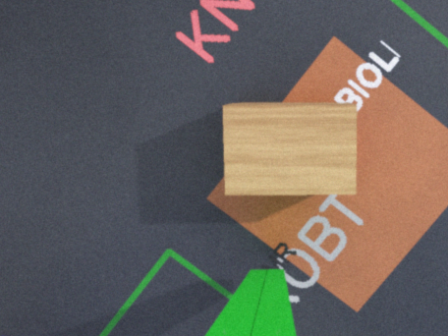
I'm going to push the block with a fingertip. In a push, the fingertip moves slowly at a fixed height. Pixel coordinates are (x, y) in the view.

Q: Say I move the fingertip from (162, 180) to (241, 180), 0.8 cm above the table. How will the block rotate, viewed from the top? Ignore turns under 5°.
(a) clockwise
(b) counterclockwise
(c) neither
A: b
